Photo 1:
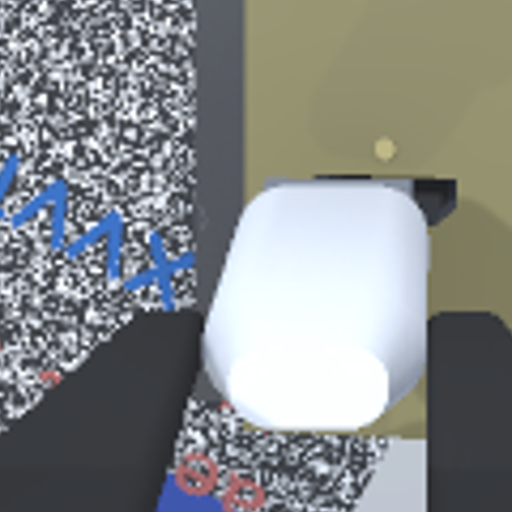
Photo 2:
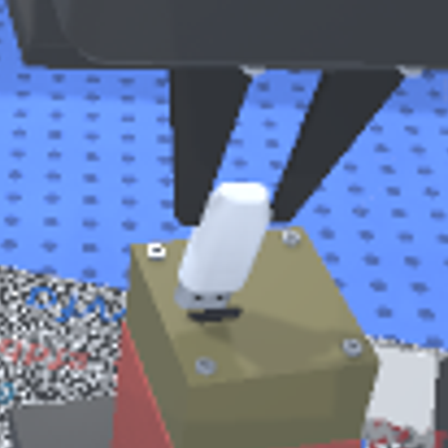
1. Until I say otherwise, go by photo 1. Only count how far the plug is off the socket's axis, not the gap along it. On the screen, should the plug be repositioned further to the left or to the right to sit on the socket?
It should be repositioned further to the right.

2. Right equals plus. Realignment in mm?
3.9 mm

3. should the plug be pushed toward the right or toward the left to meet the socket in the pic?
toward the right

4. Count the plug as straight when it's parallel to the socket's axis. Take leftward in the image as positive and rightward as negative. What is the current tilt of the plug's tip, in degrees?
6.1°

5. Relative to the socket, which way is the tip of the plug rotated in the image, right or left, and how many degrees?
Left, 6.1 degrees

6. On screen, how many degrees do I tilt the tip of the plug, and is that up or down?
8.7°, down

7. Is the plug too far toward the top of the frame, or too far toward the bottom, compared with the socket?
Too far toward the top
